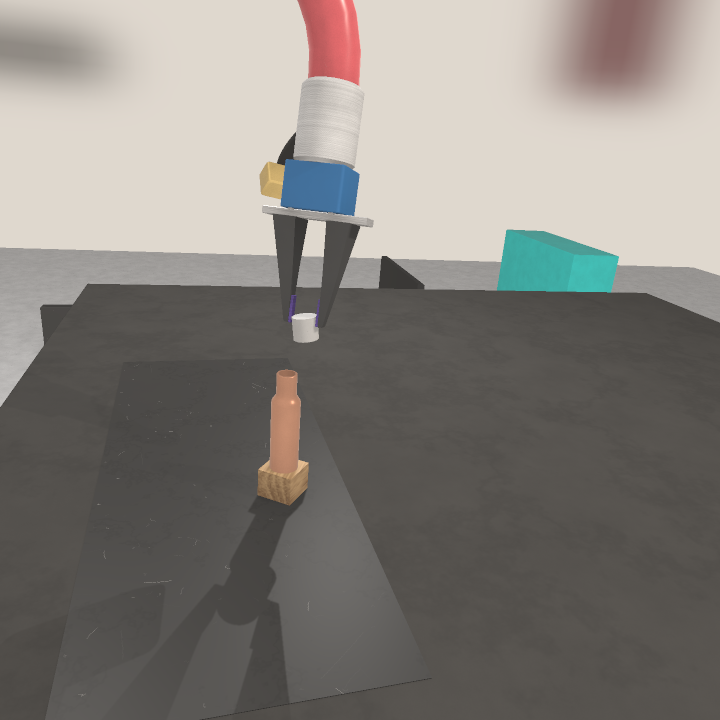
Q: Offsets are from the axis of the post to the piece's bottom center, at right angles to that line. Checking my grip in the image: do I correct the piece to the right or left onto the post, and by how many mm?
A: Left, 14.4 mm
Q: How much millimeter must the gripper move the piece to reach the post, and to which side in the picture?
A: 14.4 mm to the left
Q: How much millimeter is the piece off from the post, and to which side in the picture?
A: 14.4 mm to the right
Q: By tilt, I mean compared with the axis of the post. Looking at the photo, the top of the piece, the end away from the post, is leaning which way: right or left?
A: left
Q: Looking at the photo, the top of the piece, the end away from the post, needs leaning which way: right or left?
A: right
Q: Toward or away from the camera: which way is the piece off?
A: Away from the camera
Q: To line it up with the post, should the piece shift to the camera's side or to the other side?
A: the camera's side
